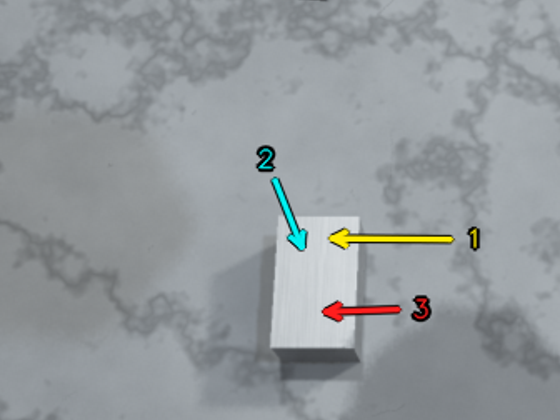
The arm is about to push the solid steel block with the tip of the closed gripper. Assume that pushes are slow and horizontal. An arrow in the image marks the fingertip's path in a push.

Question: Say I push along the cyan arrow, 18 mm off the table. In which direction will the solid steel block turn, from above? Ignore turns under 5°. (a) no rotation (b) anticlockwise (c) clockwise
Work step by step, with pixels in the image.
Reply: The push goes from (275, 180) to (301, 247).
In the image, it goes mostly down.
The center of mass is at (320, 290). Projected to the push's height, it's at (318, 286).
The push's line passes through the center of mass.
Pushing down, through the center of mass, slides it with almost no turn.
Answer: a
